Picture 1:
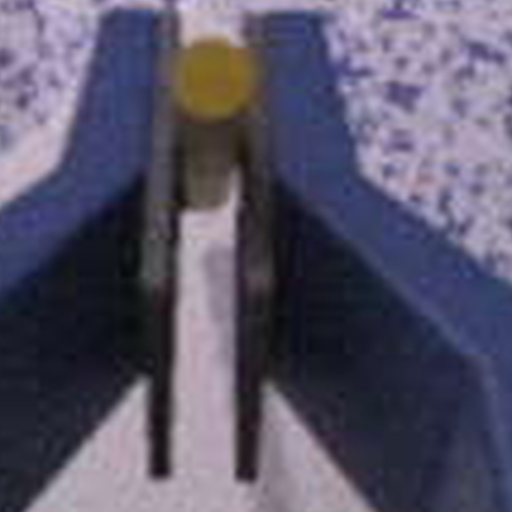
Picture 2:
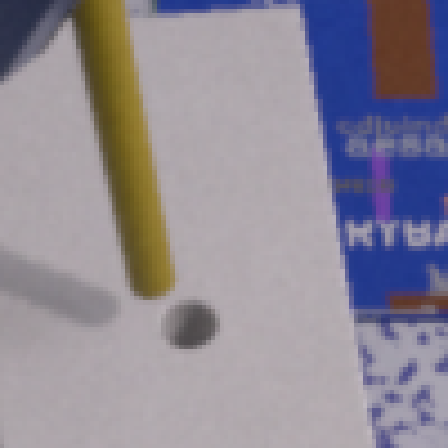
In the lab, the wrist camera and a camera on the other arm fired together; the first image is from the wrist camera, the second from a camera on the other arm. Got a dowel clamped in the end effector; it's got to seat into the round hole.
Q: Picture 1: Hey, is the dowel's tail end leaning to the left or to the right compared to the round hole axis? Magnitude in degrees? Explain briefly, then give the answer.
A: Bottom at (209, 191)
50 mm back along its center line: (210, 125)
If it were straight, that would be at (257, 19)
The difference has a component of 48.5 px to the left
At about 13.73 px/mm, that's 48.5 / 13.73 = 3.5 mm
Its tail end leans asin(3.5 / 50) = 4° that way, so its bottom points to the right
=> Left, 4 degrees

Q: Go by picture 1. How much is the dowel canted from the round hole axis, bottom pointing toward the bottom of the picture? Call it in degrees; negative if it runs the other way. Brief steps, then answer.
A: Bottom at (209, 191)
50 mm back along its center line: (210, 125)
If it were straight, that would be at (257, 19)
The difference has a component of 103.7 px toward the bottom of the picture
At about 12.97 px/mm, that's 103.7 / 12.97 = 8.0 mm
Its tail end leans asin(8.0 / 50) = 9° that way, so its bottom points toward the top of the picture
=> -9

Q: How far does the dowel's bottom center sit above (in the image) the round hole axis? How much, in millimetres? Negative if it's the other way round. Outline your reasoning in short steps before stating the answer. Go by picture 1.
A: Bottom at (209, 191), round hole at (185, 188)
Gap along the axis ≈ 7.7 mm
Pushed straight in, it lands at (204, 207)
Its miss has a component of 19.6 px toward the bottom of the picture
Scale that way ≈ 8.4 px/mm
Offset = 19.6 / 8.4 = 2.3 mm
=> -2.3

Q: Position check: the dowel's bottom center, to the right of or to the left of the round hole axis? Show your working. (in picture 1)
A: Bottom at (209, 191), round hole at (185, 188)
Gap along the axis ≈ 7.7 mm
Pushed straight in, it lands at (204, 207)
Its miss has a component of 18.5 px to the right
Scale that way ≈ 8.67 px/mm
Offset = 18.5 / 8.67 = 2.1 mm
=> Right
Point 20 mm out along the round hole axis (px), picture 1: (196, 137)
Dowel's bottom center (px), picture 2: (152, 282)
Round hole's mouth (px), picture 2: (187, 323)
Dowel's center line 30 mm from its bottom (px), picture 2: (102, 32)
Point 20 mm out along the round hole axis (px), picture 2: (178, 201)
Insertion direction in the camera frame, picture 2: [-0.02, 0.52, 0.85]
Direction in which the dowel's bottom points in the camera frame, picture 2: [0.06, 0.64, 0.76]
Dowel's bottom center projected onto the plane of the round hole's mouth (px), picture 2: (157, 326)
